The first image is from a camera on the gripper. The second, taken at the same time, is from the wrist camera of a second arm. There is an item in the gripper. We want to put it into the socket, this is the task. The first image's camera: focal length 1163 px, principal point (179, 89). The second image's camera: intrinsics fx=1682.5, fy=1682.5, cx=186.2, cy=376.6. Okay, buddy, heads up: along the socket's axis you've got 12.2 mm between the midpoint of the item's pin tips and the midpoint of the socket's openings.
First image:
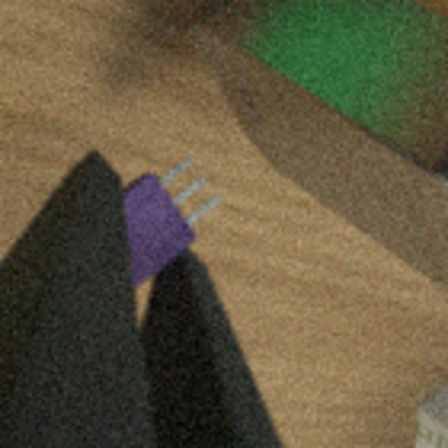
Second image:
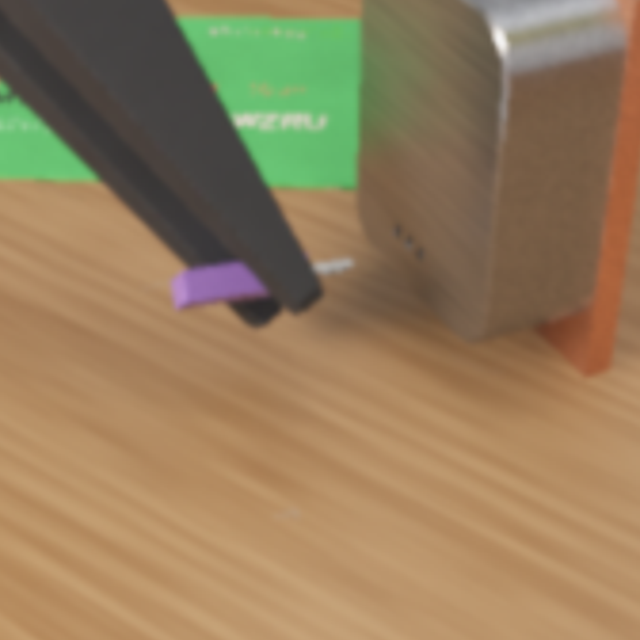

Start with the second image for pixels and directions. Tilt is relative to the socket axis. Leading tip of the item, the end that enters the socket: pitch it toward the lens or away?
Away
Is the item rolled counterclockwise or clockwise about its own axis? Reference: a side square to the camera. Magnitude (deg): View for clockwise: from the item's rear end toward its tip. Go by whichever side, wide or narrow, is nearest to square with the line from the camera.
Hard to tell from this view: somewhere between 15 degrees clockwise and 18 degrees counterclockwise. A closer look or another angle would help.
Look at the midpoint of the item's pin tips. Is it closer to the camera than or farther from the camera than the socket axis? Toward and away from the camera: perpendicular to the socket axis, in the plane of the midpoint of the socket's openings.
closer
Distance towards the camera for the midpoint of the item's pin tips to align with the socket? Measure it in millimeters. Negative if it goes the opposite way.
-3.0
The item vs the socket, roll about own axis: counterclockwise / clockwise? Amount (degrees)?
40 degrees counterclockwise
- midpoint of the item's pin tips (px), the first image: (204, 178)
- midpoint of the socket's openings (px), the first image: (250, 105)
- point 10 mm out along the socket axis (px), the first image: (203, 153)
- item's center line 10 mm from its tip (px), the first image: (152, 219)
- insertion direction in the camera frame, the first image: [0.69, -0.69, 0.21]
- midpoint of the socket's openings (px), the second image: (407, 240)
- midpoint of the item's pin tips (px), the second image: (345, 265)
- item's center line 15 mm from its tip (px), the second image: (246, 280)
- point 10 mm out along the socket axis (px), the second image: (348, 256)
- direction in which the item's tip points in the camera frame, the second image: [0.98, -0.16, 0.13]
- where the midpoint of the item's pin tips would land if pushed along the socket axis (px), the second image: (418, 245)
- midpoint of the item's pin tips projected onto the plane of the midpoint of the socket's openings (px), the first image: (260, 120)
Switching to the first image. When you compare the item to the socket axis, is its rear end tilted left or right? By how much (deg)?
7 degrees left
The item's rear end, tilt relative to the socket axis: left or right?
left
